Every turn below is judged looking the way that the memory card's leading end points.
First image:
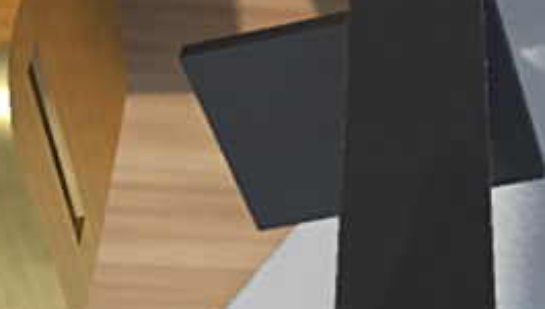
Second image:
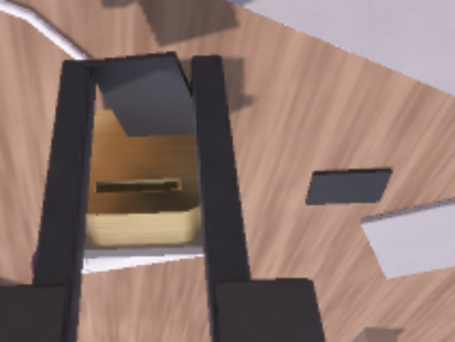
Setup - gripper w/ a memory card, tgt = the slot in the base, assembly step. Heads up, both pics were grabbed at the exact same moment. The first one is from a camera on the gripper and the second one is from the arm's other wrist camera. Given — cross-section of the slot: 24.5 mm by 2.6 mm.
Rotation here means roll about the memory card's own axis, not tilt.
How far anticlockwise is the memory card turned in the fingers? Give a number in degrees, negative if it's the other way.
-11
